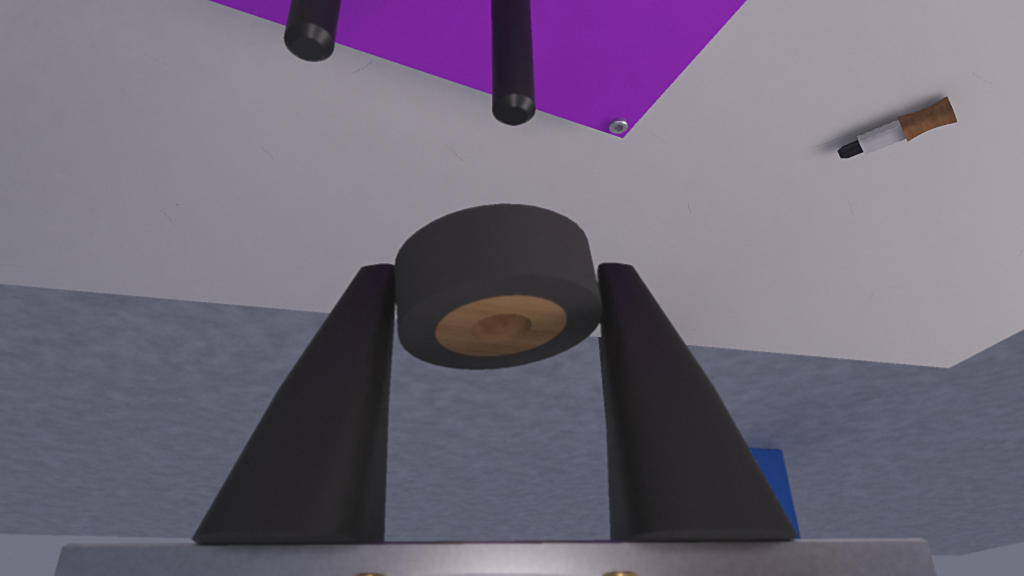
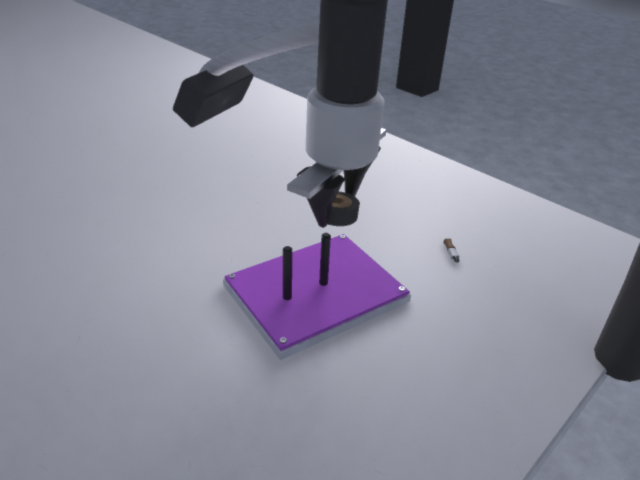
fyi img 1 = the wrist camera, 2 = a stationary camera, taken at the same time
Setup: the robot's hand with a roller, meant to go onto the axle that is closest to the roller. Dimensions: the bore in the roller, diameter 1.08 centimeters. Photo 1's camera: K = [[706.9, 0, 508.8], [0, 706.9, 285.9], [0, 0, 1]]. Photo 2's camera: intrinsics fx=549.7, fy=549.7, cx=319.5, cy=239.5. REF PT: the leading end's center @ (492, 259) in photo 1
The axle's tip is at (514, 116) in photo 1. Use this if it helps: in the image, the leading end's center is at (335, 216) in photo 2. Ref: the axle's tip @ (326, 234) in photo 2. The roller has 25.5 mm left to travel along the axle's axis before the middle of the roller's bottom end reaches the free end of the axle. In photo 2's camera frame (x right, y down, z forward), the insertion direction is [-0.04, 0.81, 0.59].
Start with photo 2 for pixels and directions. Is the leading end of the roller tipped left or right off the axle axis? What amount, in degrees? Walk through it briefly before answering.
Leading end at (335, 216)
10 mm back along its center line: (337, 205)
If it were straight, that would be at (336, 205)
The difference has a component of 0.7 px right
At about 1.22 px/mm, that's 0.7 / 1.22 = 0.6 mm
Its tail end leans asin(0.6 / 10) = 3° that way, so its leading end points left
So: 3° left

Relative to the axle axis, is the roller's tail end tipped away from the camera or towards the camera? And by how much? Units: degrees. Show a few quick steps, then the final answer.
Leading end at (335, 216)
10 mm back along its center line: (337, 205)
If it were straight, that would be at (336, 205)
The difference has a component of 0.6 px away from the camera
At about 0.65 px/mm, that's 0.6 / 0.65 = 0.9 mm
Its tail end leans asin(0.9 / 10) = 5° that way, so its leading end points towards the camera
So: 5° away

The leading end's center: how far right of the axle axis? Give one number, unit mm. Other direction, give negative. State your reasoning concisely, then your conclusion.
Leading end at (335, 216), axle at (326, 234)
Gap along the axis ≈ 25.5 mm
Pushed straight on, it lands at (334, 240)
Its miss has a component of 8.4 px right
Scale that way ≈ 1.16 px/mm
Offset = 8.4 / 1.16 = 7.2 mm
So: 7.2

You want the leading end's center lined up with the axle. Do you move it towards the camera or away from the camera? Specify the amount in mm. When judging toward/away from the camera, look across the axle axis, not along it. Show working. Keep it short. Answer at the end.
Photo 2: leading end at (335, 216), axle at (326, 234)
Photo 1: leading end at (492, 259), axle at (514, 116)
Let g be the gap along the axis, d the offset away from photo 2's camera, and s the offset to the right in photo 2
s ≈ 7.3 mm
In photo 2 it looks 15.5 mm out along the axis: 0.82 g + 0.58 d - 0.01 s = 15.5
In photo 1 it looks -4.9 mm across the axis (right is positive): 0.89 d + 0.45 s = -4.9
Solving: g = 25.5 mm, d = -9.2 mm
So: 9.2 mm away
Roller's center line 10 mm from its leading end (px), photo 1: (498, 306)
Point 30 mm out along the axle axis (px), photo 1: (518, 247)
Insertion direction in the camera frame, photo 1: [-0.02, -0.87, 0.50]
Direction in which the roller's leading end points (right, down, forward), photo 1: [-0.13, -0.86, 0.49]
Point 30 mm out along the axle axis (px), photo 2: (327, 205)
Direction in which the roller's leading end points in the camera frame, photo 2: [-0.10, 0.85, 0.51]
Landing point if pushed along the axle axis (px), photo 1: (491, 153)

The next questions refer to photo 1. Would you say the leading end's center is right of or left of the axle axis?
Left

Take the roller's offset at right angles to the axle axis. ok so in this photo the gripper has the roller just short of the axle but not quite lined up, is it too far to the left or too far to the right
too far to the left
